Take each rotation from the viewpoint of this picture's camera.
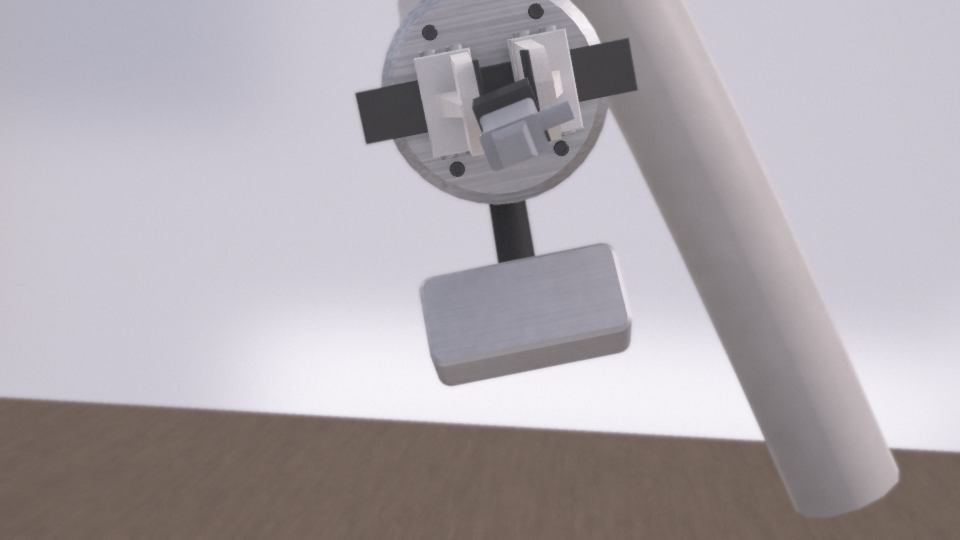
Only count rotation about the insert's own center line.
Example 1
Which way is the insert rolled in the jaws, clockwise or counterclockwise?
counterclockwise
